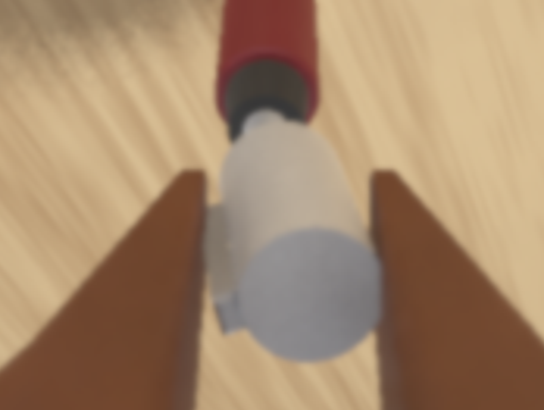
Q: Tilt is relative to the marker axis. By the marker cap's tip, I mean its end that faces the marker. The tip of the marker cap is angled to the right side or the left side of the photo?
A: It is angled to the left side.
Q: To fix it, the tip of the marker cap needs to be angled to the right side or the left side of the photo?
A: It needs to be angled to the right side.
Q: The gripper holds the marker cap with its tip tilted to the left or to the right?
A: The tip is tilted to the left.
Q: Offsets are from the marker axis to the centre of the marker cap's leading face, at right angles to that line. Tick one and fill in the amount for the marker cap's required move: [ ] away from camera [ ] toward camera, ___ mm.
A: Away from camera, 1.5 mm
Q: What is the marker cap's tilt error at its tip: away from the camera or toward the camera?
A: The tip is off by 8.0° away from the camera.
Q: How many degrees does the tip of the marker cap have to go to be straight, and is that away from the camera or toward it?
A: 8.0°, toward the camera
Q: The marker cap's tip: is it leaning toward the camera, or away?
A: away
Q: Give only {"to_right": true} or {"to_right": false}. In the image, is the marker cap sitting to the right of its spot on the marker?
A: {"to_right": true}
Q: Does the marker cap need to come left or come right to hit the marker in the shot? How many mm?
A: Left, 1.7 mm
